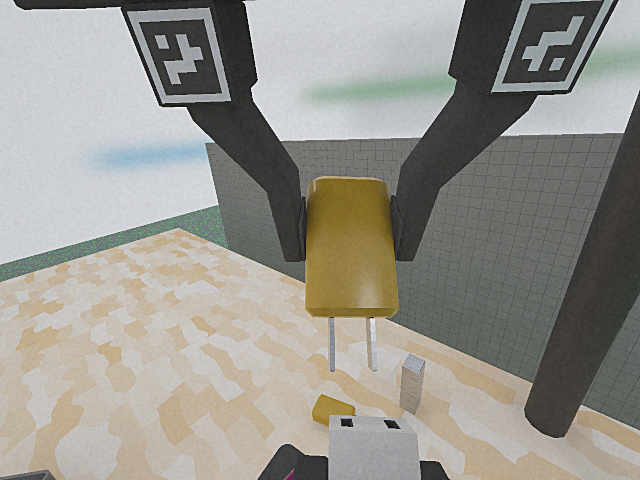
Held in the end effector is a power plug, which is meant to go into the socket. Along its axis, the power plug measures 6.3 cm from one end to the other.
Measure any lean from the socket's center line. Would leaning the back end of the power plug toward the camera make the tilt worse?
Yes
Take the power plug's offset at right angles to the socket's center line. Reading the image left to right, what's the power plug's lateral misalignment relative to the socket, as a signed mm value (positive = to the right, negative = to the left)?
-4.5 mm
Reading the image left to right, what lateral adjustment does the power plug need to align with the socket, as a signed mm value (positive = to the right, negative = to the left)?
+4.5 mm
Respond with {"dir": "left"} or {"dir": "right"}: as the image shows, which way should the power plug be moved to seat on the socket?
{"dir": "right"}
